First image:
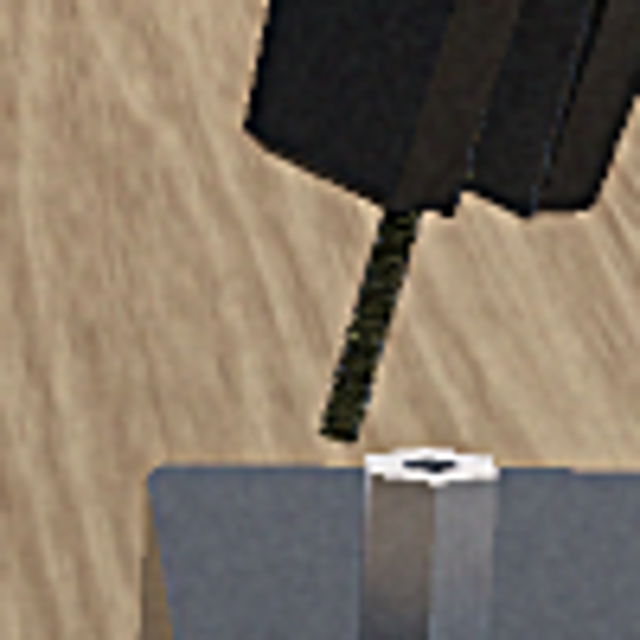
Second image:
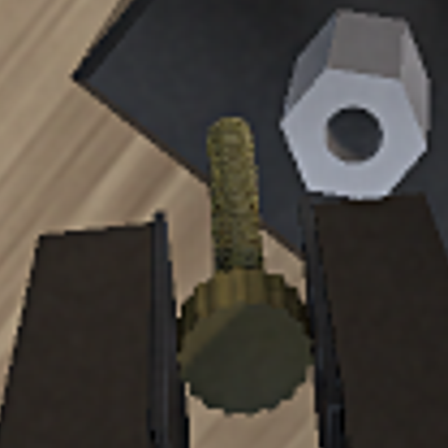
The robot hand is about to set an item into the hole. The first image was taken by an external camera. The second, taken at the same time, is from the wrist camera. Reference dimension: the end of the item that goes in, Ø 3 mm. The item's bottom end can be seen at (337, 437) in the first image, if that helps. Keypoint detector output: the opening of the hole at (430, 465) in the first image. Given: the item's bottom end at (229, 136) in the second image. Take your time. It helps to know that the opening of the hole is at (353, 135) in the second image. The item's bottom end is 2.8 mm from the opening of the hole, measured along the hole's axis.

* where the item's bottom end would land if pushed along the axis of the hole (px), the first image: (335, 479)
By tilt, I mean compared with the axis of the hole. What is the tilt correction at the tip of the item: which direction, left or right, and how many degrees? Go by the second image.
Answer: Right, 11°
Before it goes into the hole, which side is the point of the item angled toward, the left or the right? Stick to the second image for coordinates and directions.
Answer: It's angled toward the left.
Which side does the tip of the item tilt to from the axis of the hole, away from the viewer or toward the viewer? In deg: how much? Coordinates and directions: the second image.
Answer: toward, 8 deg
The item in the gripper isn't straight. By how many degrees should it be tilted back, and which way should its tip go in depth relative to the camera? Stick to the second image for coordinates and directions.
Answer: 8°, tip away from the camera
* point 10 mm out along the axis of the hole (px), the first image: (437, 319)
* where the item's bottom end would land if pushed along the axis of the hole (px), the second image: (234, 120)
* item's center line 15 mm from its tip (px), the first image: (399, 223)
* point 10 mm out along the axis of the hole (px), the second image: (345, 196)
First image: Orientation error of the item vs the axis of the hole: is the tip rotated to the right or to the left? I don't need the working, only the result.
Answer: left
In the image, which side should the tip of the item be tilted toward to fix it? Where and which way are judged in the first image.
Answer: Right
